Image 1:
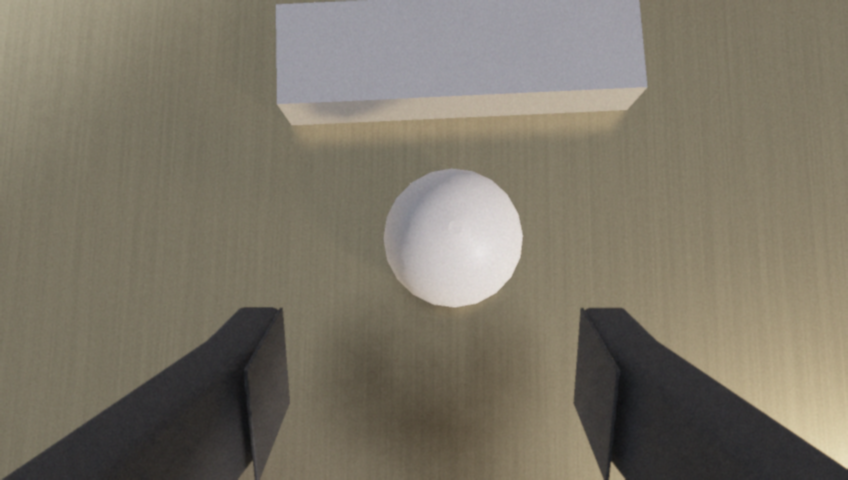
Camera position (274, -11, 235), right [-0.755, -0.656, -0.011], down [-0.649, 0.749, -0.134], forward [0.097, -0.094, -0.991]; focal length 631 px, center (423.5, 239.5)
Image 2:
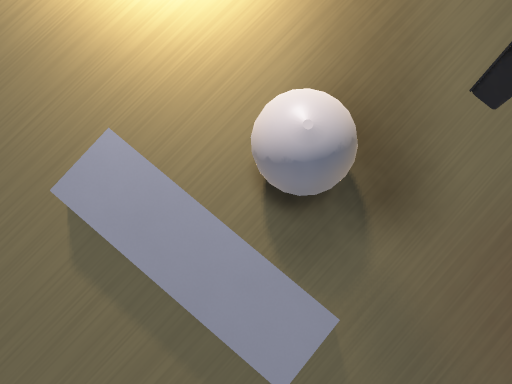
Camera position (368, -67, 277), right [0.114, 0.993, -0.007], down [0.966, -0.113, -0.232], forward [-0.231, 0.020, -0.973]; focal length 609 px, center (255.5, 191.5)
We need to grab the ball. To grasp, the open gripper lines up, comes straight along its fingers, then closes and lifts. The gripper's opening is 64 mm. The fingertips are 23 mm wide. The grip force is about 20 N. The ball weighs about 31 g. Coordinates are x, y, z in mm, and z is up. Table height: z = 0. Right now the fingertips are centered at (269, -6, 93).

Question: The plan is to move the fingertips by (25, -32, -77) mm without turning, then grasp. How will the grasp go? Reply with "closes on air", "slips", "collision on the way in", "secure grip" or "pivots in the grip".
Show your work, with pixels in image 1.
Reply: Open fingertips: (346, 227) and (528, 227)
Their height above the table: 17 mm
Way in: clear.
The fingers overlap it by 31 mm from their tips.
Width at the pads: 46 mm
Once gripped, the pads press on it head-on.
Weight: about 31 g
Center of mass: (452, 237)
The pads can hold that.
Answer: secure grip

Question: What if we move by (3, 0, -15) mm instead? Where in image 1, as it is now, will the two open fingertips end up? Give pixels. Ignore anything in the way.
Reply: (292, 346) and (554, 346)

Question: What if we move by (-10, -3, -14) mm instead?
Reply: (337, 372) and (601, 372)
